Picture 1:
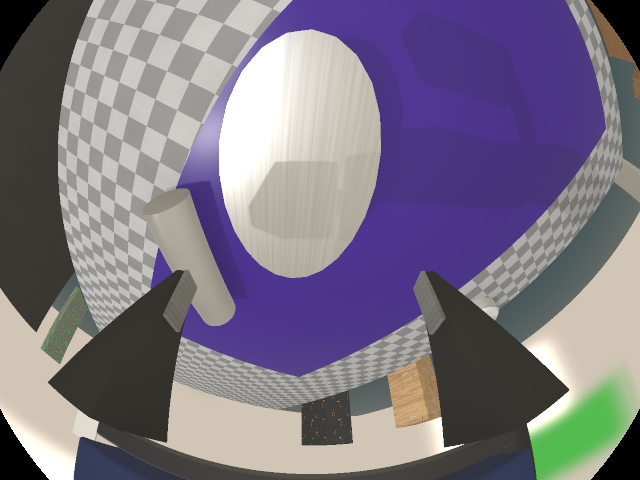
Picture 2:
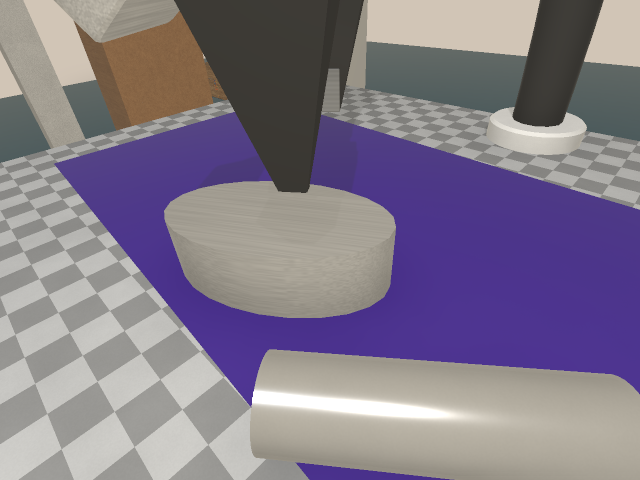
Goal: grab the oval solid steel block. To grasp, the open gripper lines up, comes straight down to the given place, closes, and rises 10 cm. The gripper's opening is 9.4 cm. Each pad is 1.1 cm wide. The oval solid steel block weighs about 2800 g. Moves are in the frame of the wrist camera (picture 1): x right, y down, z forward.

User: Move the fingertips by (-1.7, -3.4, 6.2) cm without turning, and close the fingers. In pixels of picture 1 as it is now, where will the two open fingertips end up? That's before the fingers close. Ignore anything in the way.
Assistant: (218, 214) and (354, 213)

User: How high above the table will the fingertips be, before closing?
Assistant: 1.4 cm

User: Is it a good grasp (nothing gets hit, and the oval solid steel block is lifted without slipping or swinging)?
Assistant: No

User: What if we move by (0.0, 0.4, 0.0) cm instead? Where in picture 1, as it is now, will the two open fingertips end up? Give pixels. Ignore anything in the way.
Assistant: (194, 288) and (415, 289)

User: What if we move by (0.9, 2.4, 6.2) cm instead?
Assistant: (254, 298) and (390, 297)

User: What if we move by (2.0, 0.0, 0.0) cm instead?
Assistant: (234, 281) and (454, 277)

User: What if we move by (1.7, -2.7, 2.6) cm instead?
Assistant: (248, 219) and (425, 221)
